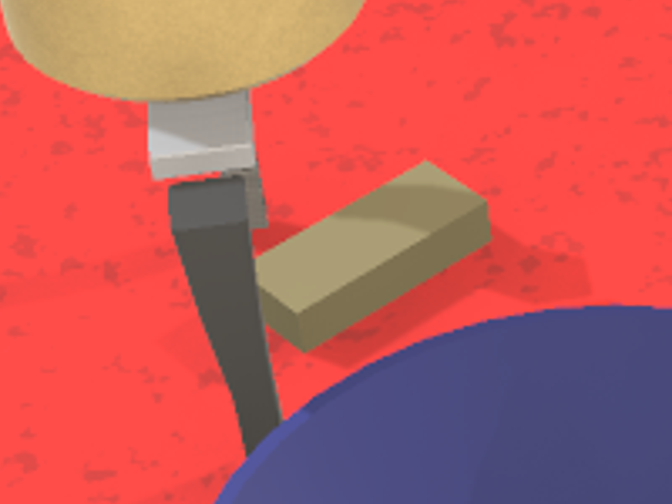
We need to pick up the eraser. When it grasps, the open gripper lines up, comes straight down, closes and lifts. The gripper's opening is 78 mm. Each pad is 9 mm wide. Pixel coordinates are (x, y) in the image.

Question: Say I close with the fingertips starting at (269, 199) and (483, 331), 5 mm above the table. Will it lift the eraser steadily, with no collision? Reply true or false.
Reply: true
